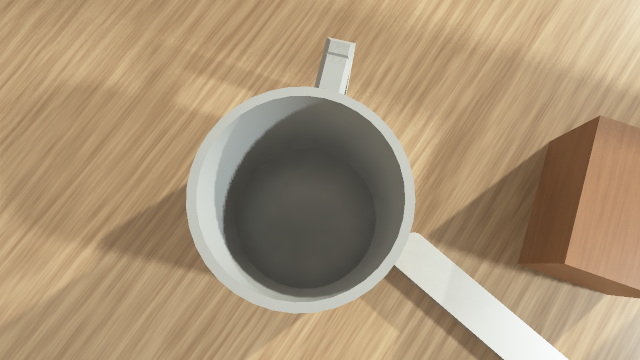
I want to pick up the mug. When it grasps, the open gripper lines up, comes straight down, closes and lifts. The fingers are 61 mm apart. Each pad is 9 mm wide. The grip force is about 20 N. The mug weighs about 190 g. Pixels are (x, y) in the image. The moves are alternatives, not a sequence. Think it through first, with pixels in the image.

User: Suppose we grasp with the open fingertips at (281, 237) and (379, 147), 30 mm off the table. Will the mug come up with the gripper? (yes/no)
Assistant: Way in: clear.
The fingers overlap it by 48 mm from their tips.
Width at the pads: 4 mm
Once gripped, the pads press on it about 10° from head-on.
Weight: about 190 g
Center of mass: (307, 197), 33 mm horizontally from the middle of where it's gripped
The pads can hold that.
Answer: yes

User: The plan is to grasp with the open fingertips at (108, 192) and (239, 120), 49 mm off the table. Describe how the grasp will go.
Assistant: Way in: clear.
Between the pads: nothing. They close 2 mm to the side of it.
Answer: The fingers miss it, and close on air.

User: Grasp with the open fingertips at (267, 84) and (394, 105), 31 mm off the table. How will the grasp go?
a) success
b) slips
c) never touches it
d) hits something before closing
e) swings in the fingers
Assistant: Way in: clear.
The fingers overlap it by 36 mm from their tips.
Width at the pads: 11 mm
Once gripped, the pads press on it head-on.
Weight: about 190 g
Center of mass: (307, 197), 52 mm horizontally from the middle of where it's gripped
The pads can hold that.
Answer: a

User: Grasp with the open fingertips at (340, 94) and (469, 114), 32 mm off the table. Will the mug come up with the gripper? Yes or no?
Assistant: Way in: a finger hits the mug at (339, 69).
Answer: No

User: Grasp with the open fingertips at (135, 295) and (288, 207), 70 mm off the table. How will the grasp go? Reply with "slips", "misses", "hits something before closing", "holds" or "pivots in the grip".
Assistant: Way in: clear.
The fingers overlap it by 9 mm from their tips.
Width at the pads: 3 mm
Once gripped, the pads press on it head-on.
Weight: about 190 g
Center of mass: (307, 197), 42 mm horizontally from the middle of where it's gripped
The pads can hold that.
Answer: holds

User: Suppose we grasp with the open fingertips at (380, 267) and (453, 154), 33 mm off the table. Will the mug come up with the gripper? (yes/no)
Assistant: Way in: a finger hits the mug at (387, 266).
Answer: no
